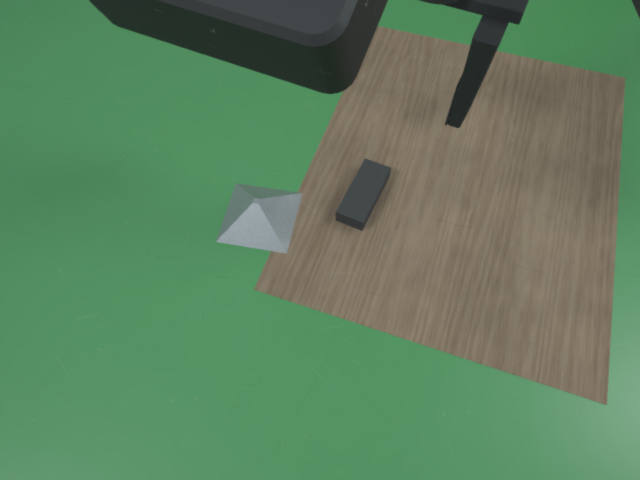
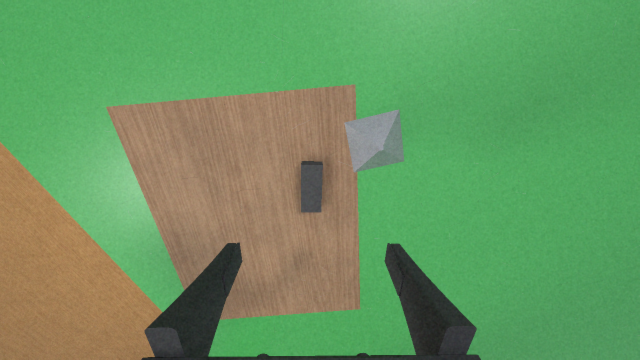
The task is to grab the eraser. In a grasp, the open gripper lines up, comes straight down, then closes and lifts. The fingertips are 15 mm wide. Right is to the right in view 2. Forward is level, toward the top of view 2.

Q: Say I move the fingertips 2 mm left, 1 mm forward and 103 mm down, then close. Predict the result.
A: It's held firmly, and lifts cleanly.

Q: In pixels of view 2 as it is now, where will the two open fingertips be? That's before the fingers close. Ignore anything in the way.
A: [268, 184] and [356, 184]

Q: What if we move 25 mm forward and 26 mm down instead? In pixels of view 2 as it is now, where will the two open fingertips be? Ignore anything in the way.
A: [247, 198] and [379, 198]

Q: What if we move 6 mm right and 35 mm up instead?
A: [232, 300] and [418, 300]

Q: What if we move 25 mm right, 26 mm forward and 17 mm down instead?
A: [281, 202] and [419, 203]

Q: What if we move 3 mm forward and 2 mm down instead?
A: [241, 246] and [385, 246]
